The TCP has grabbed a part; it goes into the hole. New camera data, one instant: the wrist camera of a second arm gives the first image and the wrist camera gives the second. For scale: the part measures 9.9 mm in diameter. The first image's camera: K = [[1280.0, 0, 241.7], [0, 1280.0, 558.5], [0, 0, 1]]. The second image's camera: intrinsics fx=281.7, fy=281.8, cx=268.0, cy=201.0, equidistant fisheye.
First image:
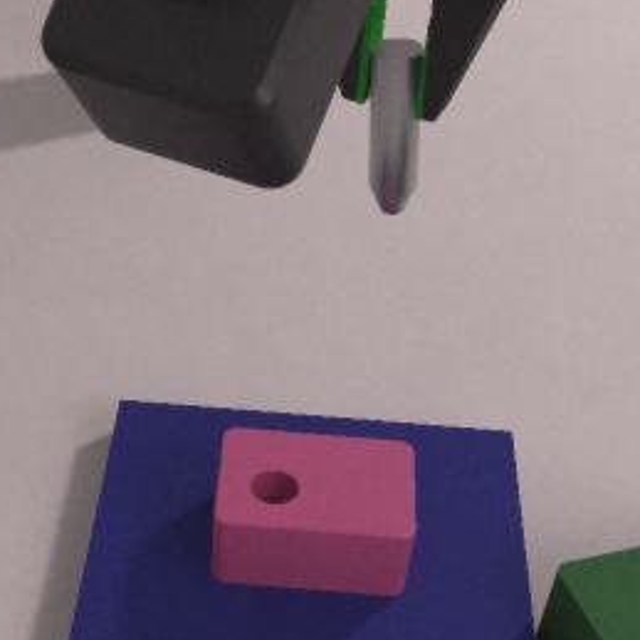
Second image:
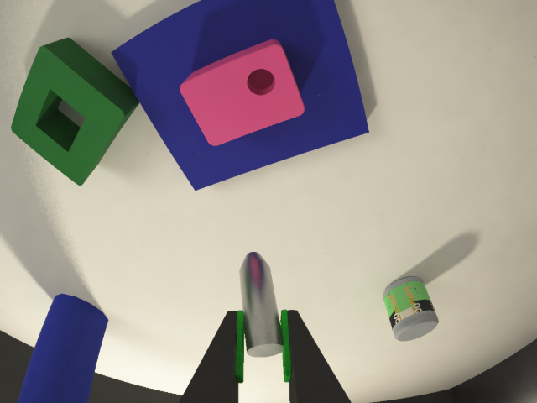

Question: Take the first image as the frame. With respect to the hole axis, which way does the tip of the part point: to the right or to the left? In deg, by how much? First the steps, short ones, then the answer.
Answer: Tip at (392, 208)
30 mm back along its center line: (397, 63)
If it were straight, that would be at (412, 66)
The difference has a component of 16.0 px to the left
At about 5.36 px/mm, that's 16.0 / 5.36 = 3.0 mm
Its back end leans asin(3.0 / 30) = 6° that way, so its tip points to the right
=> 6° right
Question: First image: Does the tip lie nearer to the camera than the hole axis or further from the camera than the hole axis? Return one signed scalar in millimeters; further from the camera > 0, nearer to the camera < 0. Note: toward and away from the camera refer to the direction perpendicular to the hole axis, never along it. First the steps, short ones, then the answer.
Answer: The first image: tip at (392, 208), hole at (274, 487)
The second image: tip at (253, 256), hole at (261, 82)
Let g be the gap along the axis, d the offset away from the first image's camera, and s the offset to the right in the first image
s ≈ 17.1 mm
In the first image it looks 58.5 mm out along the axis: 0.73 g + 0.69 d - 0.03 s = 58.5
In the second image it looks 53.8 mm out along the axis: 0.26 g + 0.92 d + 0.3 s = 53.8
Solving: g = 42.1 mm, d = 41.0 mm
=> 41.0
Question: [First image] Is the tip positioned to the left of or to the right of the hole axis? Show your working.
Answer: Tip at (392, 208), hole at (274, 487)
Gap along the axis ≈ 42.4 mm
Pushed straight in, it lands at (367, 372)
Its miss has a component of 78.9 px to the right
Scale that way ≈ 4.61 px/mm
Offset = 78.9 / 4.61 = 17.1 mm
=> Right
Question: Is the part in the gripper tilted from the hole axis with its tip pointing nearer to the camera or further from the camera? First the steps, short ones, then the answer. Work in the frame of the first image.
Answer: If it were straight, the part would be seen about 59° from end-on
It's seen about 61° from end-on
Its back end leans 61 - 59 = 2° further from the camera, so its tip points nearer to the camera
=> Nearer
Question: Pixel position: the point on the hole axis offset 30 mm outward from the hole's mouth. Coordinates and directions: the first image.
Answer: (284, 372)
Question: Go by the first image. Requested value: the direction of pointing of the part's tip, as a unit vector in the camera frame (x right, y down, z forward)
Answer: [0.05, 0.72, 0.70]
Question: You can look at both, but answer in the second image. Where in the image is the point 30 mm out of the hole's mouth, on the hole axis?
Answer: (261, 110)
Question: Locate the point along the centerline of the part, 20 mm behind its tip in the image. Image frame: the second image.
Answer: (260, 309)
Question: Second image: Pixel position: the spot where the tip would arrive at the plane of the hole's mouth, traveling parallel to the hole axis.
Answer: (254, 181)
